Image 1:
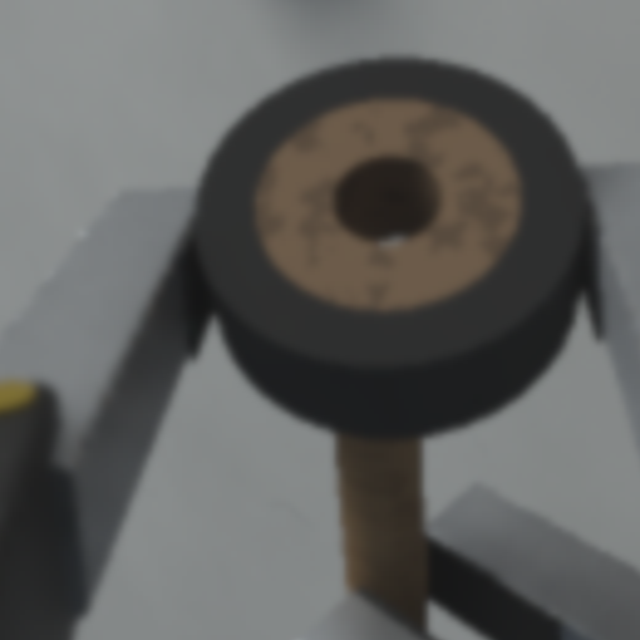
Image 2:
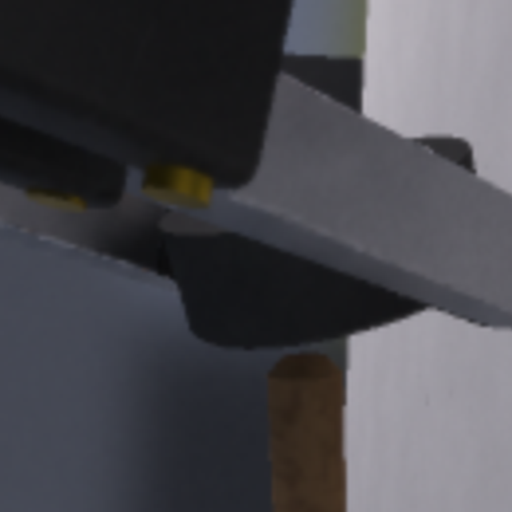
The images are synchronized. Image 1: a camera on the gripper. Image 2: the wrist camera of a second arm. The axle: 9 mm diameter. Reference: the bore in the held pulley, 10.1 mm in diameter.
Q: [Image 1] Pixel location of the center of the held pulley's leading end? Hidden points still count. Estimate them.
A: [396, 281]
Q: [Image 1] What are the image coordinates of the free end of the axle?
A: [373, 361]
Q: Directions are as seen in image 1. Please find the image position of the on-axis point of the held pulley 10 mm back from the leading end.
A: [389, 218]
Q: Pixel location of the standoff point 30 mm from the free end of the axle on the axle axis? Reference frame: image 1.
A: [358, 107]
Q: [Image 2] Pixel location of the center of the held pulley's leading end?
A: [338, 293]
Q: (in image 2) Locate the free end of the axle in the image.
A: [304, 357]
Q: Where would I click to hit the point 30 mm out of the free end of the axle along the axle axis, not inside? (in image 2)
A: [293, 85]
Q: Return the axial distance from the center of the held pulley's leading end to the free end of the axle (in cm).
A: 0.71 cm
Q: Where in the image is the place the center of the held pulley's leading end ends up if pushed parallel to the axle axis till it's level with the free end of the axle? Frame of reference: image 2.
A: [340, 355]
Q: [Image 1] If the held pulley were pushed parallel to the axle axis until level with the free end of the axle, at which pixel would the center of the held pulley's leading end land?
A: [398, 336]
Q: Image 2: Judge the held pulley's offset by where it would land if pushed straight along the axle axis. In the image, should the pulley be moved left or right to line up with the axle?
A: Left
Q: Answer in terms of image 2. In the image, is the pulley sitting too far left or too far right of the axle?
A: Right
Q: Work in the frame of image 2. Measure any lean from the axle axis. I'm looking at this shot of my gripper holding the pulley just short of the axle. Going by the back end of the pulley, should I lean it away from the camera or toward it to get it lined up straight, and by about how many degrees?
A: Away from the camera, 8°
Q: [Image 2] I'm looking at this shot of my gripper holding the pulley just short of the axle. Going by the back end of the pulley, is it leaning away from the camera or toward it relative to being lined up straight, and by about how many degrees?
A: Toward the camera, 8°
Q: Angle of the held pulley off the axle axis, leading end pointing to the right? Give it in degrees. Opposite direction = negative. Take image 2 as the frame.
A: 11
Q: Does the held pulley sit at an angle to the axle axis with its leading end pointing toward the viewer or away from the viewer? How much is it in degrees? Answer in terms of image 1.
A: Away, 14°
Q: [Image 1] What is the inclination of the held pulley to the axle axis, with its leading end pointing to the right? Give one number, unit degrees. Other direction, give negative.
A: 2
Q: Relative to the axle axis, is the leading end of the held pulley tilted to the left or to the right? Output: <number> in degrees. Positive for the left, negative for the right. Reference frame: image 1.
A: -2
